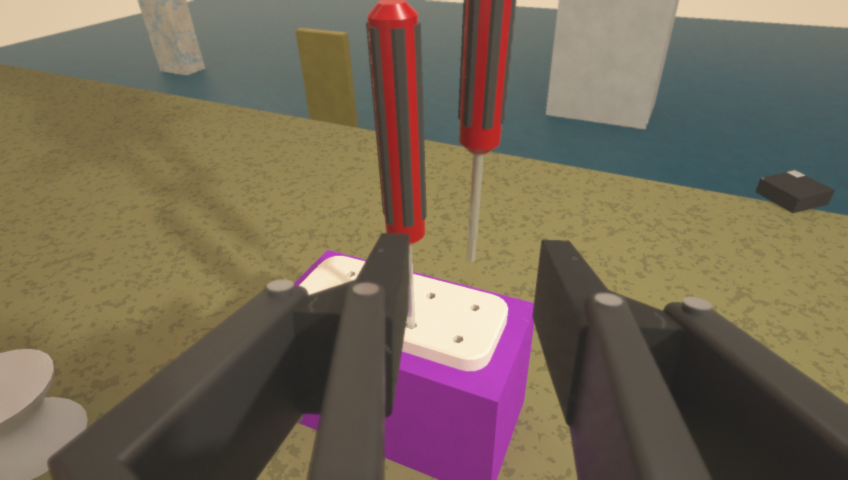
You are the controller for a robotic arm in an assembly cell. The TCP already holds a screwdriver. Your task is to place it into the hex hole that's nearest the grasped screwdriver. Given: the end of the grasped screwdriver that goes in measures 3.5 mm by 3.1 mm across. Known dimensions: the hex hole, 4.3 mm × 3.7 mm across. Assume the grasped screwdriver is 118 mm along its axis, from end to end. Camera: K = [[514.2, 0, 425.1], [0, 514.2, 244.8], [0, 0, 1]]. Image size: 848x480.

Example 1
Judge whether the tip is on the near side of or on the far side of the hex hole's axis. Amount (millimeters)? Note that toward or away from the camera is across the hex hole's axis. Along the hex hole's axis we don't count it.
0.7 mm to the far side

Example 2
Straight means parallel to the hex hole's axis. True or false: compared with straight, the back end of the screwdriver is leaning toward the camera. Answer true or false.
false

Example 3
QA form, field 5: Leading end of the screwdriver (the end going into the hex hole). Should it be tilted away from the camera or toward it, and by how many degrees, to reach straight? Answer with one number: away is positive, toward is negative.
2°

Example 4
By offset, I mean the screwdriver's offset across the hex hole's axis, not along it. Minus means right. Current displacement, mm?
2.1 mm

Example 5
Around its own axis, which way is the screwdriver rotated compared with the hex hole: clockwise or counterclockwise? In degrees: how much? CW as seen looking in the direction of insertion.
Hard to tell from this view: somewhere between 6° clockwise and 33° counterclockwise. A closer look or another angle would help.

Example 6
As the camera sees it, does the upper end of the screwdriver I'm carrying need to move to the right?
No

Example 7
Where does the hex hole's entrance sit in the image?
x=474, y=307

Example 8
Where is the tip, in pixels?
x=470, y=259

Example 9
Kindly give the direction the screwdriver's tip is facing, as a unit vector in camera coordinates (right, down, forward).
[-0.01, 0.83, 0.56]

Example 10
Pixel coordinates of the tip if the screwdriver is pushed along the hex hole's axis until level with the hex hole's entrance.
x=469, y=305

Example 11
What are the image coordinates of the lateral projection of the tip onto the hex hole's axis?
x=476, y=261
